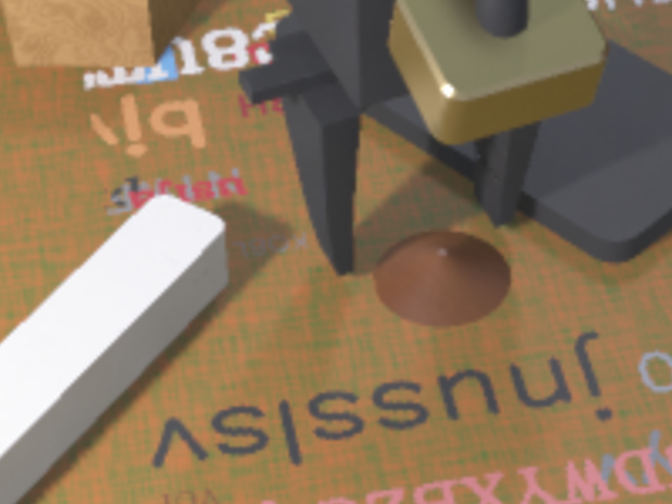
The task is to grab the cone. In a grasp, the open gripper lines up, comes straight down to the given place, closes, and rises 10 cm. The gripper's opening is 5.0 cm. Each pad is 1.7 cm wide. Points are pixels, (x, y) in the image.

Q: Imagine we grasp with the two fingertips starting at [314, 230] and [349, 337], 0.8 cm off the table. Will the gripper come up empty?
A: Yes
